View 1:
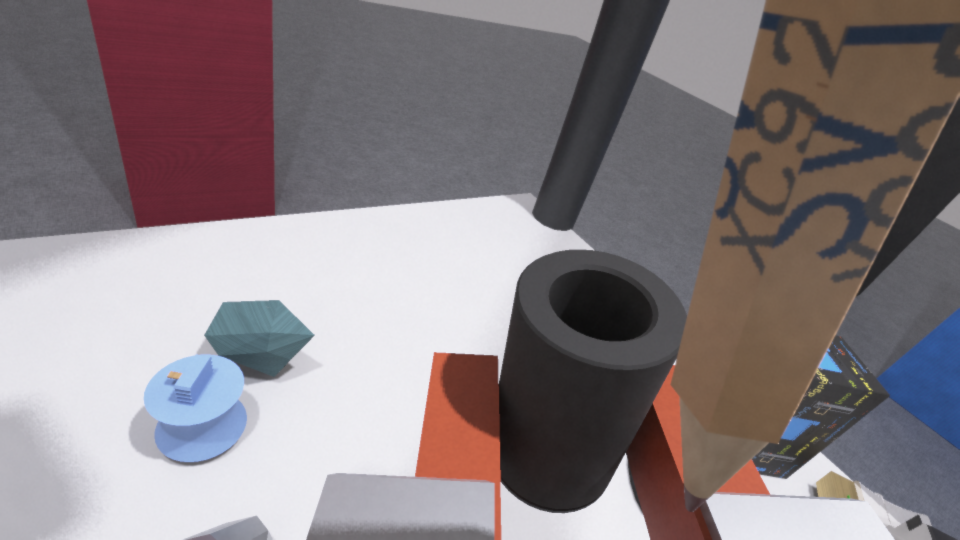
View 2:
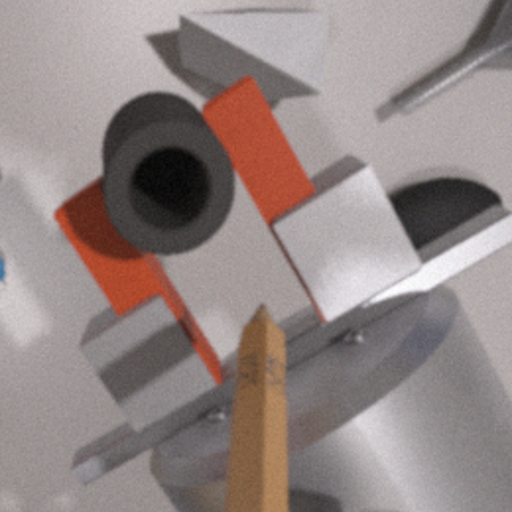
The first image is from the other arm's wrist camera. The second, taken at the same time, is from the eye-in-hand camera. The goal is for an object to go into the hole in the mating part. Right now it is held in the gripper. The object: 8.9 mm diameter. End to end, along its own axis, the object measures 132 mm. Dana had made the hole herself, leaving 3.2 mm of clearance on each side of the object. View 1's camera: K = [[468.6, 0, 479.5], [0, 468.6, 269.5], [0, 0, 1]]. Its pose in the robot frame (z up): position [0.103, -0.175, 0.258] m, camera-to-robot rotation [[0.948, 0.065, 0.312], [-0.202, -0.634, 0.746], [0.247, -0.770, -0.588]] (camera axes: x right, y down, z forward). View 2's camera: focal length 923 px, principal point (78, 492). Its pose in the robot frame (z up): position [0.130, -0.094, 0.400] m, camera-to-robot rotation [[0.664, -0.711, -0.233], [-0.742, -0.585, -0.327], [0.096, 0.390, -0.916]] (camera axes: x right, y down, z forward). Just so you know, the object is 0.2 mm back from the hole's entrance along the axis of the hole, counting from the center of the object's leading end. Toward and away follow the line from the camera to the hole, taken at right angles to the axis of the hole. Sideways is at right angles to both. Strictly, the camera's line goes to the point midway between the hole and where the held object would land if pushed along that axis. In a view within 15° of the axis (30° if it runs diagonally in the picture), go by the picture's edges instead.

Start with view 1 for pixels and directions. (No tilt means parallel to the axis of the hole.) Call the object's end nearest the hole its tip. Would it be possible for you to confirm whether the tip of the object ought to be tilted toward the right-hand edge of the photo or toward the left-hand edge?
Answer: It ought to be tilted toward the left-hand edge.
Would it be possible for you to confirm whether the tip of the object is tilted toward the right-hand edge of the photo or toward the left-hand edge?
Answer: It is tilted toward the right-hand edge.
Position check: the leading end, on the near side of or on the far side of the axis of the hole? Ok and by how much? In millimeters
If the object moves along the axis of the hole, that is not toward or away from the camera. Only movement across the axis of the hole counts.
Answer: 23.4 mm to the near side
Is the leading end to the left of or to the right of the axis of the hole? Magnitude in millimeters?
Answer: 18.5 mm right
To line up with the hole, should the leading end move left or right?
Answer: left
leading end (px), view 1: (690, 507)
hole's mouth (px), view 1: (601, 299)
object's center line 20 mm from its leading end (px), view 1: (742, 368)
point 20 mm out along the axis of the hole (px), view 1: (642, 177)
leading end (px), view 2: (262, 305)
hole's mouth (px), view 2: (169, 190)
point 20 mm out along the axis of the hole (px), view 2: (177, 216)
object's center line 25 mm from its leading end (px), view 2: (260, 357)
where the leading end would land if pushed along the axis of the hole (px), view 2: (262, 304)
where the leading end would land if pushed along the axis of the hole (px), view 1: (689, 508)
